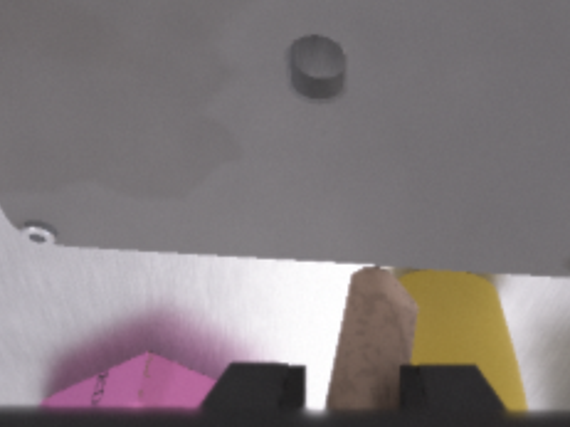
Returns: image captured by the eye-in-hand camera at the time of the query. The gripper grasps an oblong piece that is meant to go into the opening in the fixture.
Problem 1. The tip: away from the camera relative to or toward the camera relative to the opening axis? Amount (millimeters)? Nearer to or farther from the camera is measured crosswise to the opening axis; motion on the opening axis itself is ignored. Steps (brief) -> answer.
Tip at [385, 287], opening at [316, 71]
Gap along the axis ≈ 29.3 mm
Pushed straight in, it lands at [394, 109]
Its miss has a component of 31.1 px away from the camera
Scale that way ≈ 4.6 px/mm
Offset = 31.1 / 4.6 = 6.8 mm
Answer: 6.8 mm away
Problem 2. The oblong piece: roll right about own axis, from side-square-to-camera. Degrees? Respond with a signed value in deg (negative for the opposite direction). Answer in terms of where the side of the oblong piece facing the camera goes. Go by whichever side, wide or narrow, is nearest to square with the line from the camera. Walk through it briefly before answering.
Across its tip, its midline runs from [369, 288] to [401, 285]
Square to the camera, that would run from [368, 284] to [403, 290]
So it's rolled about 30° left
Answer: -30
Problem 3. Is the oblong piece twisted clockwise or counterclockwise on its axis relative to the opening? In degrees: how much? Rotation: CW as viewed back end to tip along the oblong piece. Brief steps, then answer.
Across its tip, its midline runs from [369, 288] to [401, 285]
Matched to the opening, that would run from [368, 284] to [403, 290]
So it's rolled about 27° counterclockwise
Answer: 27 degrees counterclockwise
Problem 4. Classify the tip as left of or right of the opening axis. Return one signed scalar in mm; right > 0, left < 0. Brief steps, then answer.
Tip at [385, 287], opening at [316, 71]
Gap along the axis ≈ 29.3 mm
Pushed straight in, it lands at [394, 109]
Its miss has a component of 80.7 px right
Scale that way ≈ 6.92 px/mm
Offset = 80.7 / 6.92 = 11.7 mm
Answer: 11.7
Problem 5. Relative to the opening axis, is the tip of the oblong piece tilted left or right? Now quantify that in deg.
6 degrees right
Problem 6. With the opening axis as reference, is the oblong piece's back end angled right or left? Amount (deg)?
6 degrees left
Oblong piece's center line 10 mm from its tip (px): [372, 362]
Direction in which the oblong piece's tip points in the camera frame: [0.17, -0.74, 0.65]
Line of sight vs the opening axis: 47 degrees
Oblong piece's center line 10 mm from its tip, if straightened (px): [381, 363]
